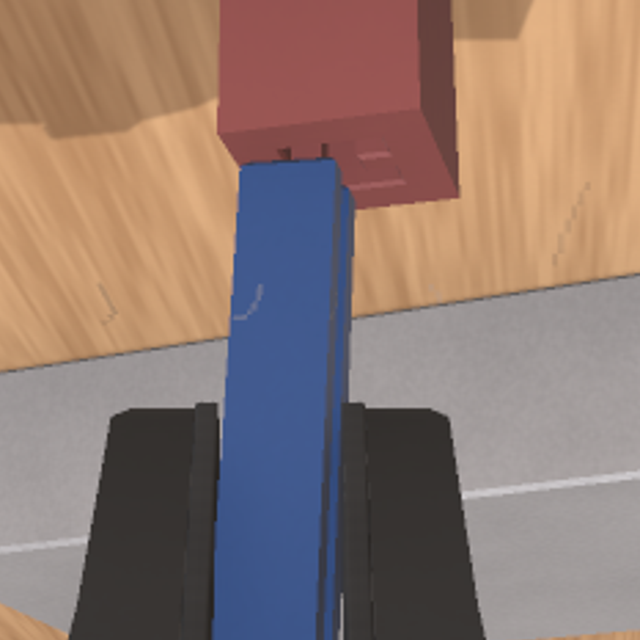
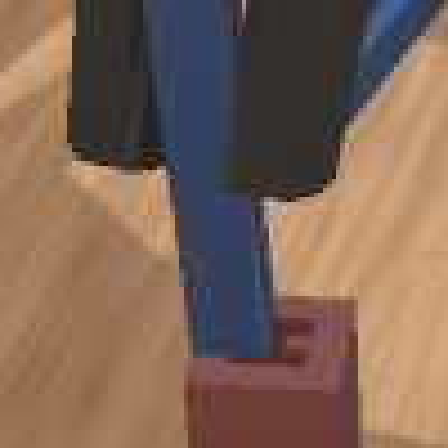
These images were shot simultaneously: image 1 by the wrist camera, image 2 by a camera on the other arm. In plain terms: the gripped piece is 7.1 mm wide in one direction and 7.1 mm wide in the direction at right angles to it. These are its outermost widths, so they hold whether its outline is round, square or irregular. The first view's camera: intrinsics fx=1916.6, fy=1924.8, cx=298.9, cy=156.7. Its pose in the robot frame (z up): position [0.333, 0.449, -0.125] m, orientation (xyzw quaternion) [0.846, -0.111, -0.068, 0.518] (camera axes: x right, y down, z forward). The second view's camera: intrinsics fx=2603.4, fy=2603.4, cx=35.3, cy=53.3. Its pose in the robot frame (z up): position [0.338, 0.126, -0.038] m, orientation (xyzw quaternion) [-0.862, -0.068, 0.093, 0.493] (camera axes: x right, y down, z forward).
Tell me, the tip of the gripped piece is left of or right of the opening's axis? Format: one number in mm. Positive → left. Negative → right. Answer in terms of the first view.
+3.2
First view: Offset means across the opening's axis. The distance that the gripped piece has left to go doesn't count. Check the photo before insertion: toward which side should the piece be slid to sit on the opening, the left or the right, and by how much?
The right, 3.2 mm
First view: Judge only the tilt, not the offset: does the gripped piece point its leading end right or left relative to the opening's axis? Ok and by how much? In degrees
3 degrees right
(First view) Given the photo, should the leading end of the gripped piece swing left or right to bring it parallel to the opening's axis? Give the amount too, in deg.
3 degrees left
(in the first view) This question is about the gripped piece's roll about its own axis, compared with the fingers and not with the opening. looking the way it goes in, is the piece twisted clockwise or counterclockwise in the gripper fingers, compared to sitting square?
counterclockwise
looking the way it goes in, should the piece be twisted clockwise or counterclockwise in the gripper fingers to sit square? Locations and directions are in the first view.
clockwise
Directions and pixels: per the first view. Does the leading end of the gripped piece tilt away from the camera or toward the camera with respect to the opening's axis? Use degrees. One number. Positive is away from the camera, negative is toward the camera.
-1
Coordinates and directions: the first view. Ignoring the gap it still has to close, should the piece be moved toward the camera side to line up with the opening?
Yes
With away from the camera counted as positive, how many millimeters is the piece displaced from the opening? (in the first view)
1.1 mm
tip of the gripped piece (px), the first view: x=299, y=177
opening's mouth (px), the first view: x=342, y=167
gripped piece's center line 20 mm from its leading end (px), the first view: x=285, y=438
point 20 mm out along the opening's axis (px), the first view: x=345, y=427
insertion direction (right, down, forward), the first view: [0.00, -0.89, 0.45]
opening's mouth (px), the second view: x=270, y=340
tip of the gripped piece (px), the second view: x=235, y=337
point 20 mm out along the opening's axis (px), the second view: x=260, y=164
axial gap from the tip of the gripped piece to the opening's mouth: 0.3 mm
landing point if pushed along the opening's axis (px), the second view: x=235, y=340
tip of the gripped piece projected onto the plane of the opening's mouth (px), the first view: x=299, y=174
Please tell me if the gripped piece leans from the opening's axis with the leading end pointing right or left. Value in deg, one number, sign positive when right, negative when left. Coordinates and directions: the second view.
+3
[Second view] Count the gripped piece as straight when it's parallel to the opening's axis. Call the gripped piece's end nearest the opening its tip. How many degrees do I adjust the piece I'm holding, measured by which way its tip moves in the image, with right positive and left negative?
-3°
